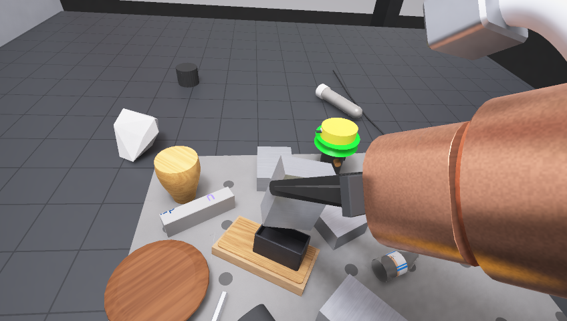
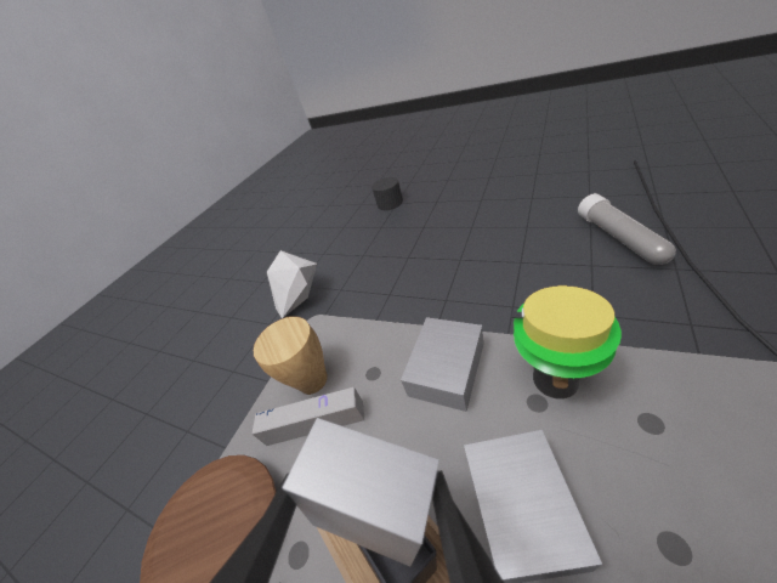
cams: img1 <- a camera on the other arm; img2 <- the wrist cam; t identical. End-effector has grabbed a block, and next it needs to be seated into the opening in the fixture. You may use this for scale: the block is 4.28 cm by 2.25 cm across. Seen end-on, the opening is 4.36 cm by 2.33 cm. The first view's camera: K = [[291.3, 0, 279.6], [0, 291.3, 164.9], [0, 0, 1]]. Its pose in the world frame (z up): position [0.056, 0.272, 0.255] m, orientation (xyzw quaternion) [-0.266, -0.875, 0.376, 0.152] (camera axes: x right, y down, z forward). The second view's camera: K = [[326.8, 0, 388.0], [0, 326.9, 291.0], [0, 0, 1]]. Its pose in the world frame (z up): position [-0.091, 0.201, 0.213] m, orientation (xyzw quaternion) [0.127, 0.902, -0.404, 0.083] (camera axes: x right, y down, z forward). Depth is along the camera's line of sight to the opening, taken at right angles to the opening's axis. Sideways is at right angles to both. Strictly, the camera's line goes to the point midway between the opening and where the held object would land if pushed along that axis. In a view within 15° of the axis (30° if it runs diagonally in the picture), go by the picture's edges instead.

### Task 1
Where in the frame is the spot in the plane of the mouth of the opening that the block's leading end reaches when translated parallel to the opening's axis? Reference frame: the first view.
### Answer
(281, 238)
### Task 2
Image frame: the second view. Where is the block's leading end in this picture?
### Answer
(369, 514)
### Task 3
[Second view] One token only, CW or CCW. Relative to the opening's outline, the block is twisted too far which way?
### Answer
CCW
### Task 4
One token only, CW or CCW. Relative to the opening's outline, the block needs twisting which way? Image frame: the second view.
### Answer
CW
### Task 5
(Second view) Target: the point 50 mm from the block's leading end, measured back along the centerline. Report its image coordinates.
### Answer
(364, 479)
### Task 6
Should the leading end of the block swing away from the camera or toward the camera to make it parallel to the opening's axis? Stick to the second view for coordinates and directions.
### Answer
toward
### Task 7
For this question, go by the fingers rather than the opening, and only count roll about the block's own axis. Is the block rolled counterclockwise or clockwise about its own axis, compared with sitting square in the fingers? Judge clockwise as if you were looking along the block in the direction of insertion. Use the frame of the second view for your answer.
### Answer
clockwise
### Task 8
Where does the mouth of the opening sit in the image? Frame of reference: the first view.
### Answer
(283, 235)
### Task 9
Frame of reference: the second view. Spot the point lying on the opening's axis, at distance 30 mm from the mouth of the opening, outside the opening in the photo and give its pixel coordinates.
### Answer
(376, 501)
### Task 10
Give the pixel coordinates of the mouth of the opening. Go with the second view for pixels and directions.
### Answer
(384, 528)
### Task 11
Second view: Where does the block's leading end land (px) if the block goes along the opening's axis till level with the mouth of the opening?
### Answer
(376, 535)
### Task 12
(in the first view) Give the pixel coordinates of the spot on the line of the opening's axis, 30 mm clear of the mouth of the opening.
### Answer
(288, 210)
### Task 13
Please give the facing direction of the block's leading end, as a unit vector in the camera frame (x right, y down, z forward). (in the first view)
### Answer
[-0.31, 0.75, 0.58]
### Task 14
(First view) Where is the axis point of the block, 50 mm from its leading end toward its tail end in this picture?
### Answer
(306, 175)
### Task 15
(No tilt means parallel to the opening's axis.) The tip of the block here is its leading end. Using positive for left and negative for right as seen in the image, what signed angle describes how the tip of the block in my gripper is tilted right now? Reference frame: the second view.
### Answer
3°
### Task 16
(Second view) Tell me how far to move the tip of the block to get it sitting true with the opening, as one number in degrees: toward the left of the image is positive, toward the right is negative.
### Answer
-3°
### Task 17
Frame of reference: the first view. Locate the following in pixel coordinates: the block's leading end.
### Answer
(285, 217)
